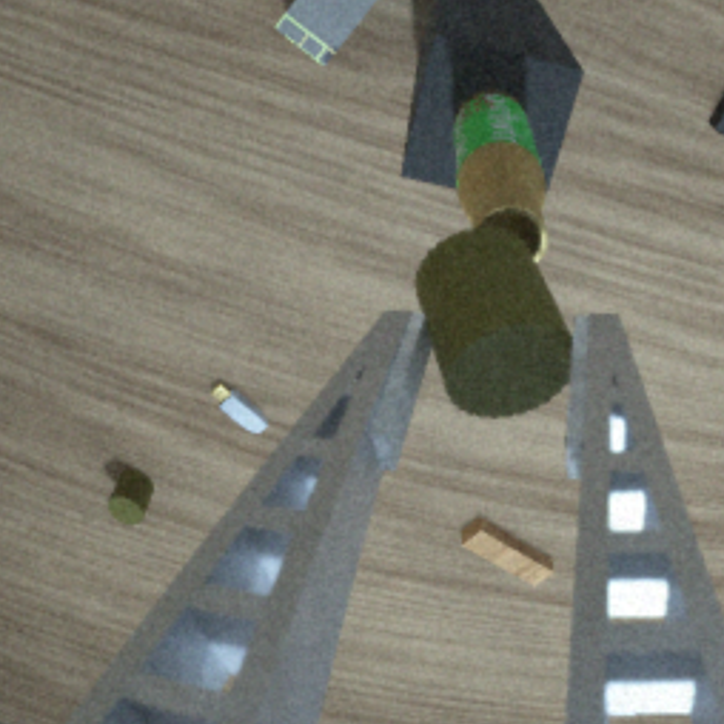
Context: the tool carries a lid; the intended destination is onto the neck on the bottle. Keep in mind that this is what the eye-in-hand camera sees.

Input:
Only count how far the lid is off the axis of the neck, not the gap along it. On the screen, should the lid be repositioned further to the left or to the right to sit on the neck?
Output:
It should be repositioned further to the right.
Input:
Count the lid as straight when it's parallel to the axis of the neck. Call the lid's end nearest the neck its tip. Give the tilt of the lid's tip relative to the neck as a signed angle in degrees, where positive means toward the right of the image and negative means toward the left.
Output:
-11°
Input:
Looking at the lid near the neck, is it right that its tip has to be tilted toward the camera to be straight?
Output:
No
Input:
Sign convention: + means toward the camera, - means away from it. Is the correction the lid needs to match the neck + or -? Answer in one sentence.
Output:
The correction is +.
